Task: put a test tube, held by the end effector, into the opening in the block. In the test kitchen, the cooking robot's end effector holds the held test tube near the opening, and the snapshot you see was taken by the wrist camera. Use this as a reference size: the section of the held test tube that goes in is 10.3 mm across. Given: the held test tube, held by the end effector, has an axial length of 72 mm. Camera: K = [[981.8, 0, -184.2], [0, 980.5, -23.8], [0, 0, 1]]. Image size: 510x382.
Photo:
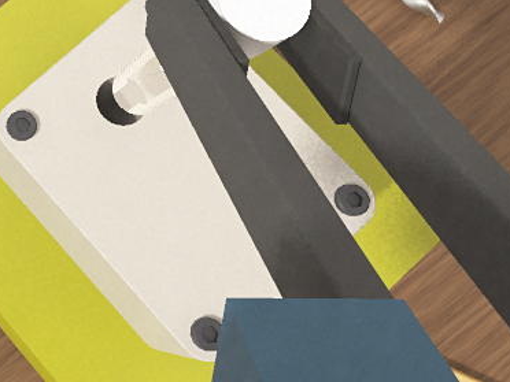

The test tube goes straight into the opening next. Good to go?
Yes. It's lined up and straight, so slide it straight in.
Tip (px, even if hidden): [136, 91]
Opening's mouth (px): [121, 100]
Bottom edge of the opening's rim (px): [123, 125]
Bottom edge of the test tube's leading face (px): [138, 113]
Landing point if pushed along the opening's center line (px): [121, 102]
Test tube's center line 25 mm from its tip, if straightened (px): [170, 65]
